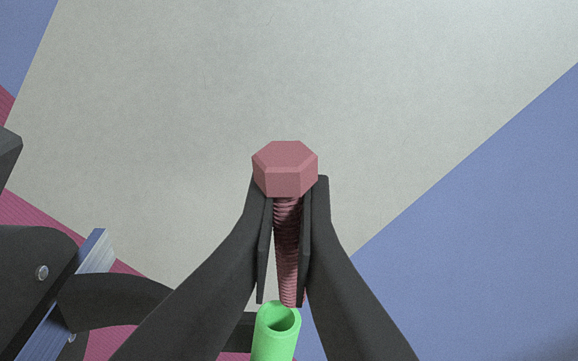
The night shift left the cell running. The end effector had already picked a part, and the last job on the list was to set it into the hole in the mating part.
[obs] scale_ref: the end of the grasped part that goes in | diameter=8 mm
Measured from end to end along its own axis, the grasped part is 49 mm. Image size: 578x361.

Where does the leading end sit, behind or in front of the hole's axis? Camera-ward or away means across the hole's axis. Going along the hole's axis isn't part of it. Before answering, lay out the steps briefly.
Leading end at [292, 297], hole at [279, 317]
Gap along the axis ≈ 6.8 mm
Pushed straight in, it lands at [289, 312]
Its miss has a component of 6.8 px away from the viewer
Scale that way ≈ 2.8 px/mm
Offset = 6.8 / 2.8 = 2.4 mm
Answer: behind
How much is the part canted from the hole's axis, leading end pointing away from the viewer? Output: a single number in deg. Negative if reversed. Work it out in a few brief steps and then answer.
If it were straight, the part would be seen about 41° from end-on
It's seen about 37° from end-on
Its back end leans 41 - 37 = 4° toward the viewer, so its leading end points away from the viewer
Answer: 4
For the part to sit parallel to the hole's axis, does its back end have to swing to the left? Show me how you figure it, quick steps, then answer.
Leading end at [292, 297]
30 mm back along its center line: [288, 220]
If it were straight, that would be at [310, 216]
The difference has a component of 21.2 px to the left
At about 4.07 px/mm, that's 21.2 / 4.07 = 5.2 mm
Its back end leans asin(5.2 / 30) = 10° that way, so its leading end points to the right
Answer: no
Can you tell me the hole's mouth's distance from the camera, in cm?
11.6 cm
